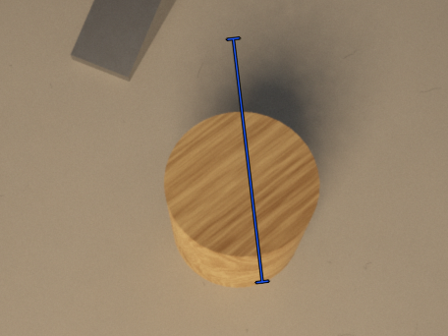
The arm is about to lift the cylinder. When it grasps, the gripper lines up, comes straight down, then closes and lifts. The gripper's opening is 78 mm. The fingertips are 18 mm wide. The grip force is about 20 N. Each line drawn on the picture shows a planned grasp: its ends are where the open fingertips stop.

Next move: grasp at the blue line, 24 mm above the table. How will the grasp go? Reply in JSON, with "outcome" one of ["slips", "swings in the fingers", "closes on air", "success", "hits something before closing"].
{"outcome": "success"}
